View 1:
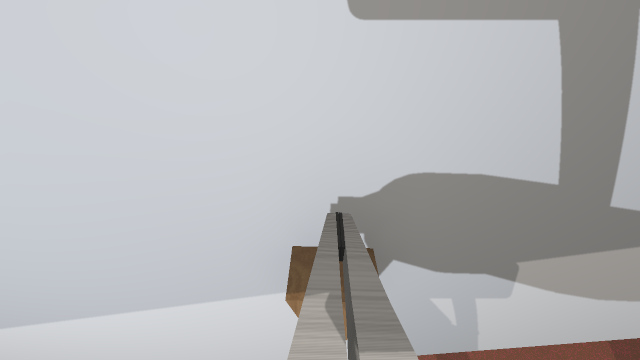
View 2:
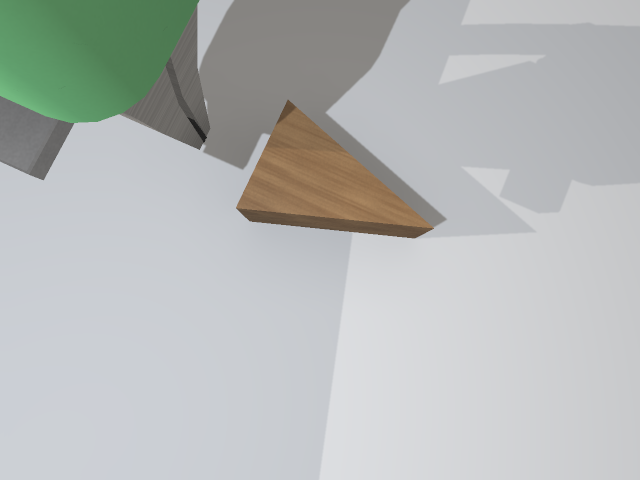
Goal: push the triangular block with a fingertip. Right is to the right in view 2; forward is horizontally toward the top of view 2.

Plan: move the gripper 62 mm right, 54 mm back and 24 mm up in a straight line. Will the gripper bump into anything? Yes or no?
Yes
